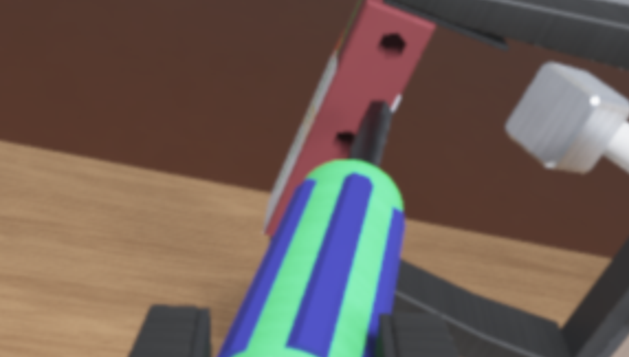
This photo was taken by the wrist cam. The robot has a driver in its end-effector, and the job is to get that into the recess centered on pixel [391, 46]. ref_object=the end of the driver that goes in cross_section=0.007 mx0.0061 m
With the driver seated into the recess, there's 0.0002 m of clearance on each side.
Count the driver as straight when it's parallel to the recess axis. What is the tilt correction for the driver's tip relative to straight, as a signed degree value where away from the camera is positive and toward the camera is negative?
-5°
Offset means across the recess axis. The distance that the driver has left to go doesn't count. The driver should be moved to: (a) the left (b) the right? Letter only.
b
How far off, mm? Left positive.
4.9 mm
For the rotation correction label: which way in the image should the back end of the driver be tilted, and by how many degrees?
Right, 7°
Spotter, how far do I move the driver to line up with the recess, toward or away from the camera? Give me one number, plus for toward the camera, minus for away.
+12.4 mm
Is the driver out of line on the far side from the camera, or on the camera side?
On the far side from the camera, 12.4 mm.
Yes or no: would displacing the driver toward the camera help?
Yes
